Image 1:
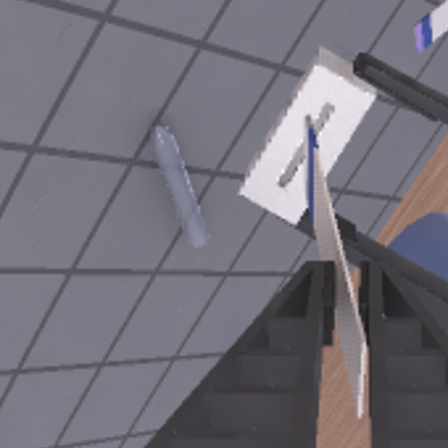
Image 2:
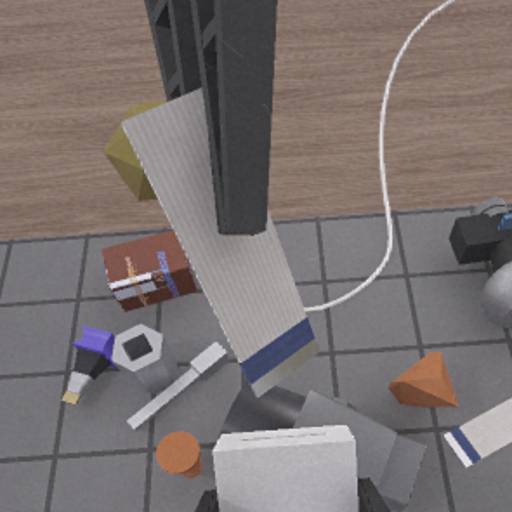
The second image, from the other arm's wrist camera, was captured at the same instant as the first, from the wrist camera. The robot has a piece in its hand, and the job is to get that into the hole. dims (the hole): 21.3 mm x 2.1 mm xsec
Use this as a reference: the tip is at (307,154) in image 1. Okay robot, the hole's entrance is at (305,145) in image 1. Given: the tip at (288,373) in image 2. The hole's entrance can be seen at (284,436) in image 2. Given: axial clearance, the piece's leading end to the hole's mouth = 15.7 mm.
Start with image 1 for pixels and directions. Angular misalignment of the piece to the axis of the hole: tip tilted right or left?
left

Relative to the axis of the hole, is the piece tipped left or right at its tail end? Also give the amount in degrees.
11 deg right

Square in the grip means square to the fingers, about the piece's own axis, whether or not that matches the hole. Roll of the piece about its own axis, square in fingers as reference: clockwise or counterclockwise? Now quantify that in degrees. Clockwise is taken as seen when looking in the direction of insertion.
2 deg clockwise

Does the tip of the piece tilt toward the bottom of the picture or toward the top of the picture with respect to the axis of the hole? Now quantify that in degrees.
26 deg up

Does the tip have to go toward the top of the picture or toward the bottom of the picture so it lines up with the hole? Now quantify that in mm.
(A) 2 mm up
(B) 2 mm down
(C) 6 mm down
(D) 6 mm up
B

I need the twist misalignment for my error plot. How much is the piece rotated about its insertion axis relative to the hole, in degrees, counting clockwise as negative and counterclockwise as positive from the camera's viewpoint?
32°

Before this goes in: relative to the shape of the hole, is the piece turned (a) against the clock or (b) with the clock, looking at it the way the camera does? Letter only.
a
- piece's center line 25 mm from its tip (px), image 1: (328,240)
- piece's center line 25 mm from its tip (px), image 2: (248,279)
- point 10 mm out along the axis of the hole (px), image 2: (280,397)
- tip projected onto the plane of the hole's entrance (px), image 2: (293,435)
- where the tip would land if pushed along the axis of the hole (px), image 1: (310,136)
